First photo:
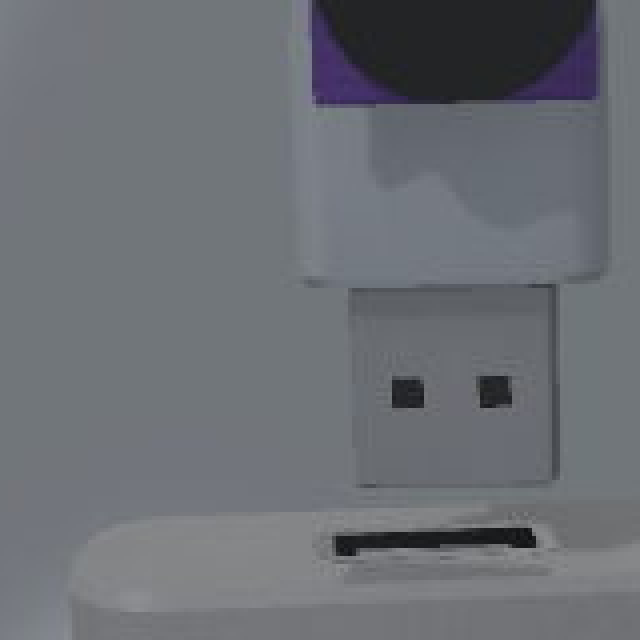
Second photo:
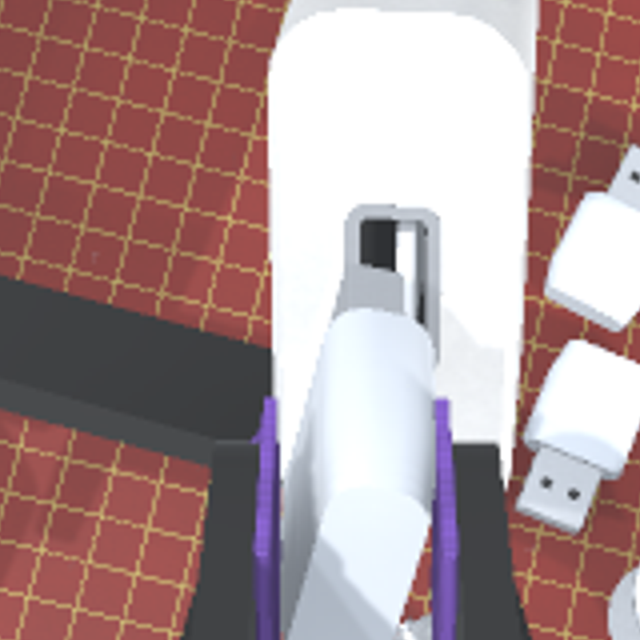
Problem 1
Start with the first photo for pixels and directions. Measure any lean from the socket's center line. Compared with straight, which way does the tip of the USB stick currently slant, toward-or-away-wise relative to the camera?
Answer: Toward the camera

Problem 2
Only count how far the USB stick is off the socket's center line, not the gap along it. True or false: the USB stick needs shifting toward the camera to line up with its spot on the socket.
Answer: False

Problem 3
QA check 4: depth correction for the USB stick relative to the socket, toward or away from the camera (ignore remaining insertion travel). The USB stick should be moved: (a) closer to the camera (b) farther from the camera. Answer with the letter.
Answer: b

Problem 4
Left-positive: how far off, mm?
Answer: -1.6 mm
